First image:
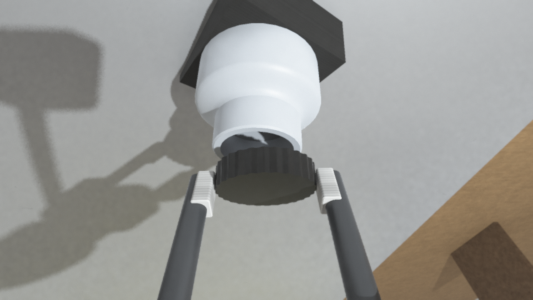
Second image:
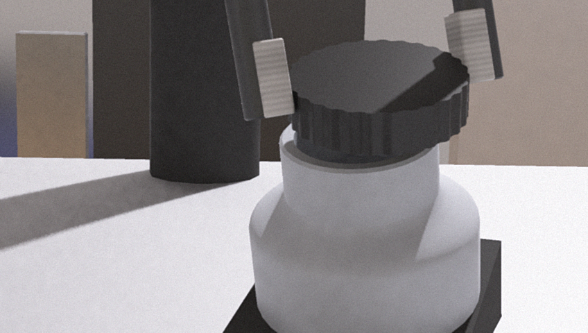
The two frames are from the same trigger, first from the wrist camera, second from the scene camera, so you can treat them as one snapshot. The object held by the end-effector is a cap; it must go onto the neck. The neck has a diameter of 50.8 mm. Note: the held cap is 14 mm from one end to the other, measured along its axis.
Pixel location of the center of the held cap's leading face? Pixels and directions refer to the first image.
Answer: (265, 169)

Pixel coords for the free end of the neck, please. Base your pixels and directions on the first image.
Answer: (257, 150)

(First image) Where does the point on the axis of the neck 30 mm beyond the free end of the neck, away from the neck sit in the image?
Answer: (256, 201)

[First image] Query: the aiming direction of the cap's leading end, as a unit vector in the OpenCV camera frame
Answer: [-0.03, -0.90, 0.44]

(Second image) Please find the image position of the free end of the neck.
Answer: (358, 133)

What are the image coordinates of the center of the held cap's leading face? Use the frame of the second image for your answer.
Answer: (377, 113)

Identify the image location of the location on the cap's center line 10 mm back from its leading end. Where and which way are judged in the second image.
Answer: (377, 84)

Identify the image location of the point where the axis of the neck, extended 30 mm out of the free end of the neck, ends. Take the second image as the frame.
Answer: (353, 45)

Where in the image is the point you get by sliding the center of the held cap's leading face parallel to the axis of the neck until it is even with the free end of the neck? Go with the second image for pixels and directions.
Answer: (378, 138)

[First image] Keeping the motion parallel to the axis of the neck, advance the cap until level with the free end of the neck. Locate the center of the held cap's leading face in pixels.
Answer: (265, 155)

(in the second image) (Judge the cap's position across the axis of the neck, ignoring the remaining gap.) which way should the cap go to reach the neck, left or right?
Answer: left

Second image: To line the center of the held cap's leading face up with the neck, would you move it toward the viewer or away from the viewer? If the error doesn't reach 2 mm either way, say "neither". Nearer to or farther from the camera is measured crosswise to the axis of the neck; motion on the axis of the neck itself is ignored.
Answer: away

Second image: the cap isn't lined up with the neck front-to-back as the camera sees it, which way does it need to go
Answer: back, away from the camera

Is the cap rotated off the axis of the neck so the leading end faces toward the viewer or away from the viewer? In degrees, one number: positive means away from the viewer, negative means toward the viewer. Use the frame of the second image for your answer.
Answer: +1
